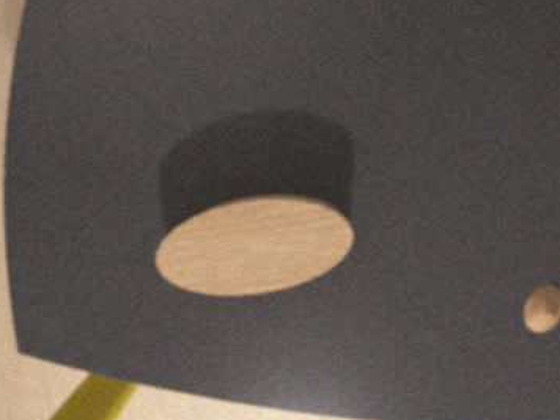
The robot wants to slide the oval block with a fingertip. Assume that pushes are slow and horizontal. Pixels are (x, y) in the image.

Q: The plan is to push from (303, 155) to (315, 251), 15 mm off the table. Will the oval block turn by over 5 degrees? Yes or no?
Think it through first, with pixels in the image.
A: In the image, it goes mostly down.
The center of mass is at (253, 244).
The push's line passes right of the center of mass.
Pushing down, right of the center of mass, turns it clockwise.
Answer: Yes
